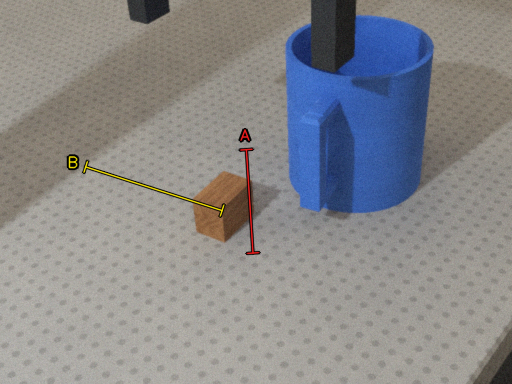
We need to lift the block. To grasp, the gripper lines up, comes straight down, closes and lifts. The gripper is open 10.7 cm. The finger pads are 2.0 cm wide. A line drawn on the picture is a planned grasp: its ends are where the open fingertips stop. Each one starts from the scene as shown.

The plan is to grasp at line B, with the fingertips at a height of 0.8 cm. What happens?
A finger hits the block on the way in.

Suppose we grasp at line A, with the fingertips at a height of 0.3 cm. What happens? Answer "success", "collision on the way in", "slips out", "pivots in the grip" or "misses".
slips out
